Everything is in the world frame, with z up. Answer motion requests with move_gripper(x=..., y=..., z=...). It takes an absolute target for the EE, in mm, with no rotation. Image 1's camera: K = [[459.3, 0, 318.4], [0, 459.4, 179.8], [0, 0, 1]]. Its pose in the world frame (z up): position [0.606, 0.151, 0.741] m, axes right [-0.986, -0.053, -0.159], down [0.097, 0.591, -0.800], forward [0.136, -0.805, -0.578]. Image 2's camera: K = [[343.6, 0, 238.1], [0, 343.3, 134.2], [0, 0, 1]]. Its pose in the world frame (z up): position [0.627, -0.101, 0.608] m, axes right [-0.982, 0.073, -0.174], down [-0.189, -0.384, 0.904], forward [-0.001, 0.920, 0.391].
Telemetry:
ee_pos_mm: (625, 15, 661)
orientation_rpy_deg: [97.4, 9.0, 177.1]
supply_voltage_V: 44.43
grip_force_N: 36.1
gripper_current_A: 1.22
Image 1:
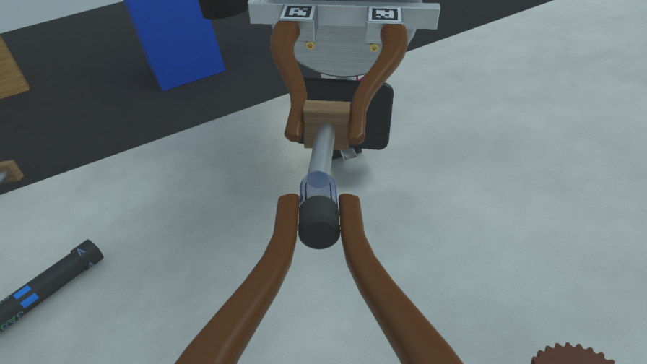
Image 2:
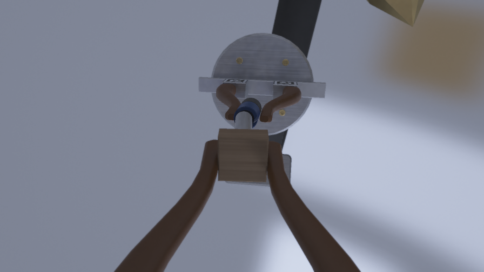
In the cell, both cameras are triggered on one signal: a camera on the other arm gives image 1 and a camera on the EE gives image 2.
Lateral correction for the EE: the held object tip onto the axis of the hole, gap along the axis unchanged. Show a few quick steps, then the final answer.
Now at (625, 15, 661)
Move by (0, 0, 1)
x: 625 + 0 = 625
y: 15 + 0 = 15
z: 661 + 1 = 662
Answer: move_gripper(x=625, y=15, z=662)
